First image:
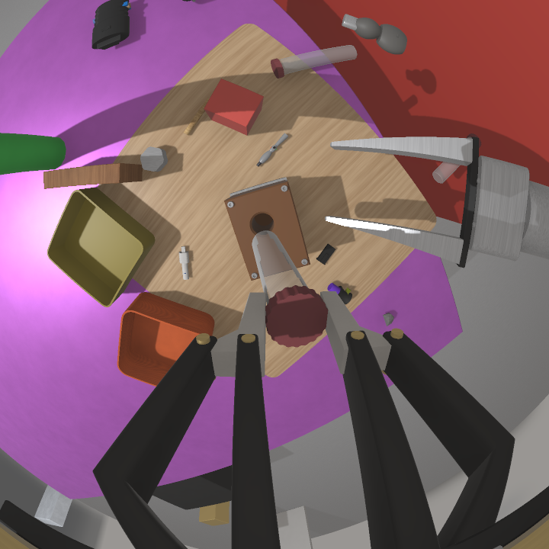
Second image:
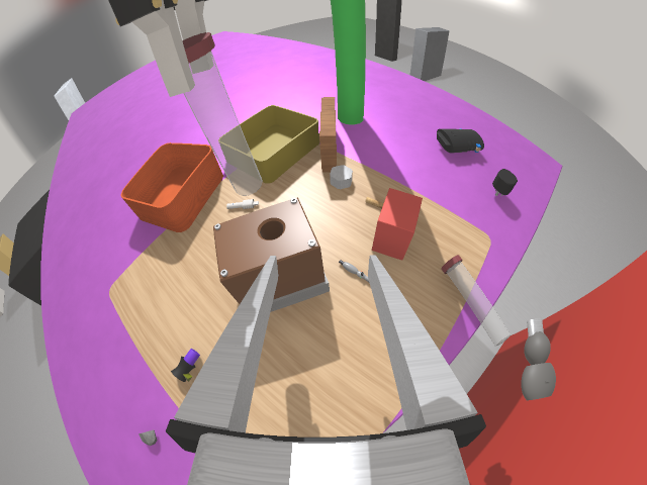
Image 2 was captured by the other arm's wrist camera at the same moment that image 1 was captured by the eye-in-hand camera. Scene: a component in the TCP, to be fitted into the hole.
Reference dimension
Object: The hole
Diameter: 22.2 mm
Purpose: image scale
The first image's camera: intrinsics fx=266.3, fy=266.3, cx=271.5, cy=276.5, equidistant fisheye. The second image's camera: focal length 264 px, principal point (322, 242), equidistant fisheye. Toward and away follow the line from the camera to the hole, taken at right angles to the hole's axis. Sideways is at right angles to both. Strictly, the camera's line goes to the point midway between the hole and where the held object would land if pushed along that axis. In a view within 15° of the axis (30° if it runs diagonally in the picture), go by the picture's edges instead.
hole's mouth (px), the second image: (271, 228)
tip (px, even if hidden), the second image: (248, 185)
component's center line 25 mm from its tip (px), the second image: (237, 161)
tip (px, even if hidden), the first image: (265, 243)

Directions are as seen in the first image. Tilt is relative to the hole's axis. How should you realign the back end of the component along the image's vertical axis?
Tilt it up

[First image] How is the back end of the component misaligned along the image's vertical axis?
Tilted down
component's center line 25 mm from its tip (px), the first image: (269, 253)
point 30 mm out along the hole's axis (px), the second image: (263, 205)
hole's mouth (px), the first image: (262, 224)

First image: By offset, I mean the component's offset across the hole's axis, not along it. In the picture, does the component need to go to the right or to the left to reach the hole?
It needs to go to the left.

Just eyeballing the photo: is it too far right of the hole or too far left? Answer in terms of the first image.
It's too far right.

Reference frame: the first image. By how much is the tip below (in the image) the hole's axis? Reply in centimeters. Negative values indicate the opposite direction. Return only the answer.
0.43

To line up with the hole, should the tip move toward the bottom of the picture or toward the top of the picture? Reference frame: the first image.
up
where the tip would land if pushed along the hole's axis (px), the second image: (266, 232)
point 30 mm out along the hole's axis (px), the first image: (262, 231)
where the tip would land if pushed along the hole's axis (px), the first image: (266, 228)

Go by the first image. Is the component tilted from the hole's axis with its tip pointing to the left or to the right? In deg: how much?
left, 8 degrees

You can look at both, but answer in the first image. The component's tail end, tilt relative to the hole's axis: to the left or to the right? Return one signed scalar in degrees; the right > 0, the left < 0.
8
